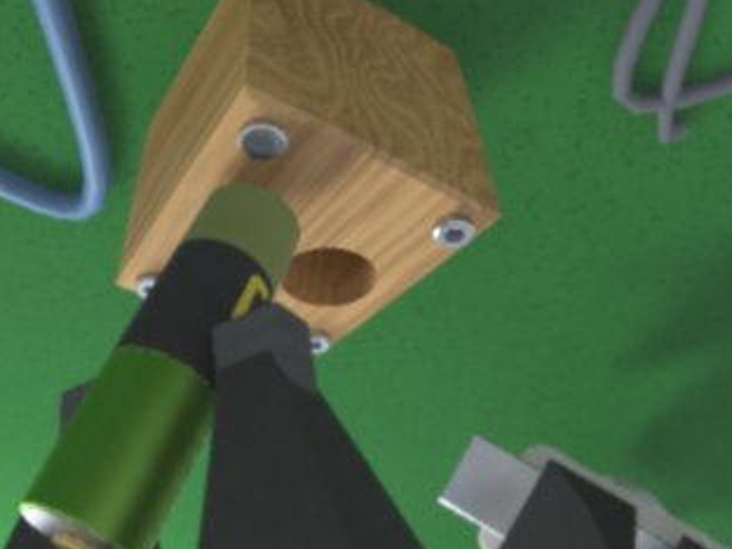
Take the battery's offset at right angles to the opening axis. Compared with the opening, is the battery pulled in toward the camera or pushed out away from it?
Pulled in

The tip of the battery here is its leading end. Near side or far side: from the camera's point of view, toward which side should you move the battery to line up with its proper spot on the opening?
Far side

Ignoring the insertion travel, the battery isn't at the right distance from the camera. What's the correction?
Move it farther from the camera.

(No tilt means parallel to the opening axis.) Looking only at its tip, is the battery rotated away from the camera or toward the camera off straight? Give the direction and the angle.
Away from the camera, 7°

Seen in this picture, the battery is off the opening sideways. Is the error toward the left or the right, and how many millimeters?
Toward the left, 11.6 mm

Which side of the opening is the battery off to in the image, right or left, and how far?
Left, 11.6 mm

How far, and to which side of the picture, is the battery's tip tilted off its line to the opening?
17° to the right

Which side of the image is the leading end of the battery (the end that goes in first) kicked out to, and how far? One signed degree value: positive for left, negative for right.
-17°
